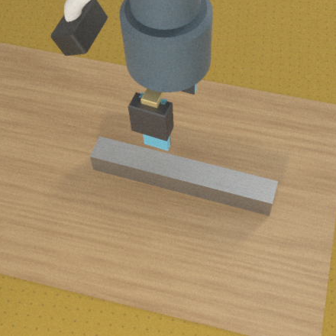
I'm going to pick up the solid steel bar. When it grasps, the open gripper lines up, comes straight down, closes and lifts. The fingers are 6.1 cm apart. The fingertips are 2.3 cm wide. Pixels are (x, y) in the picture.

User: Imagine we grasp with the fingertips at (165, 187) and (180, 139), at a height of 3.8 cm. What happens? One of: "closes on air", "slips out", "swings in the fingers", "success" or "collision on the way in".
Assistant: closes on air
